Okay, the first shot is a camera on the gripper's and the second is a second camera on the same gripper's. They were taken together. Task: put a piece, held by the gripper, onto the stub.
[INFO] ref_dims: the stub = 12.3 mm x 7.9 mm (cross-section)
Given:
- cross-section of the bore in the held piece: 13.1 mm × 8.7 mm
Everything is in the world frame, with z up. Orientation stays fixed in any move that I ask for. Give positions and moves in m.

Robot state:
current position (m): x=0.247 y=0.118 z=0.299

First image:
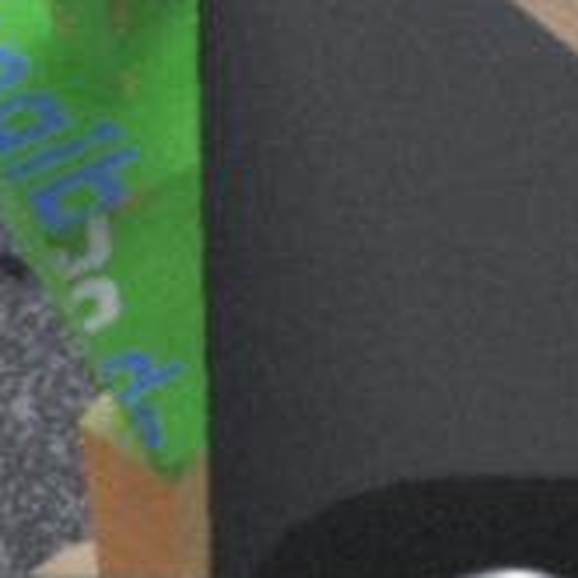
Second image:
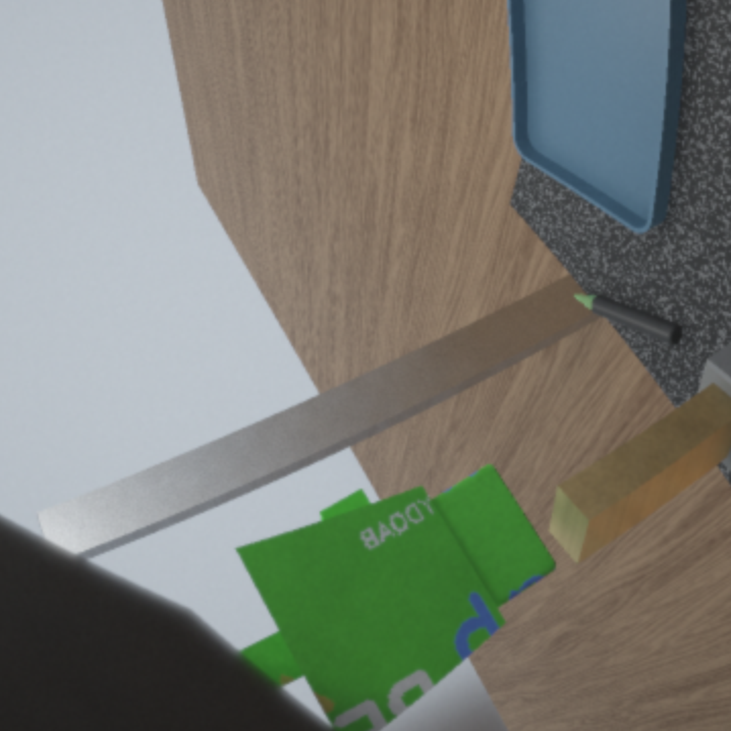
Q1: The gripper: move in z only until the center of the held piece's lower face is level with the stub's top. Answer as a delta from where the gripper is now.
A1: x=0.000 y=0.000 z=-0.009
